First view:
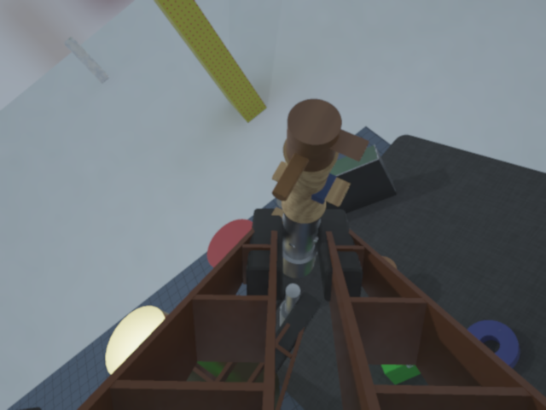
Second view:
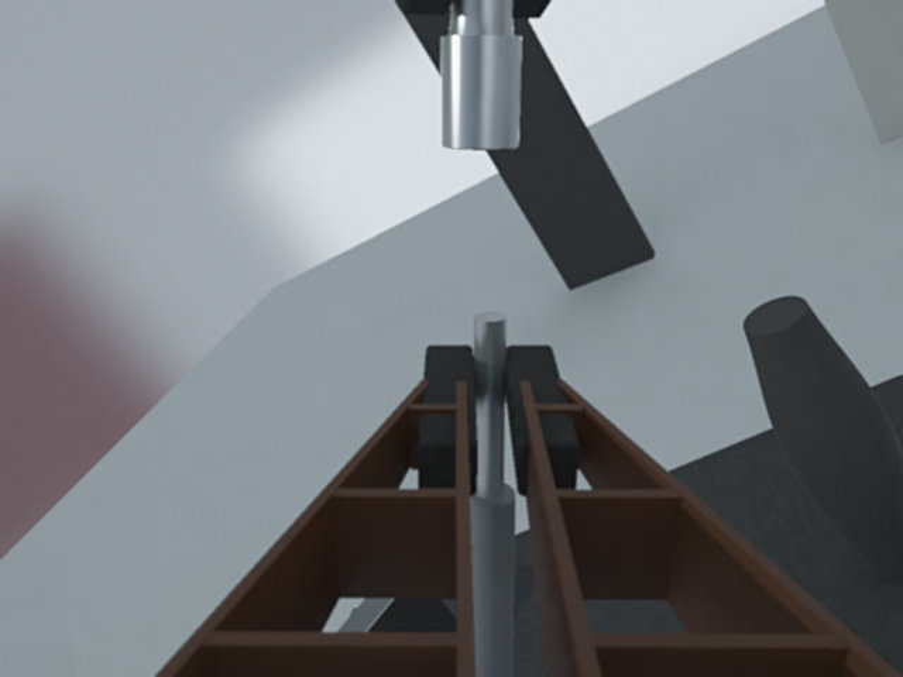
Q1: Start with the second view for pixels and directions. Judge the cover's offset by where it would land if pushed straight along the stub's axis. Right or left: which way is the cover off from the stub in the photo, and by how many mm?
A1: Left, 2 mm
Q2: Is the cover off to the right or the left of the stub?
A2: It's off to the left.
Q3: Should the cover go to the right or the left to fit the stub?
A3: It should go to the right.
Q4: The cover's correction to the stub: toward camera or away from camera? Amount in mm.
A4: Toward camera, 3 mm.
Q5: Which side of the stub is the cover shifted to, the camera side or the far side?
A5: The far side, 3 mm.
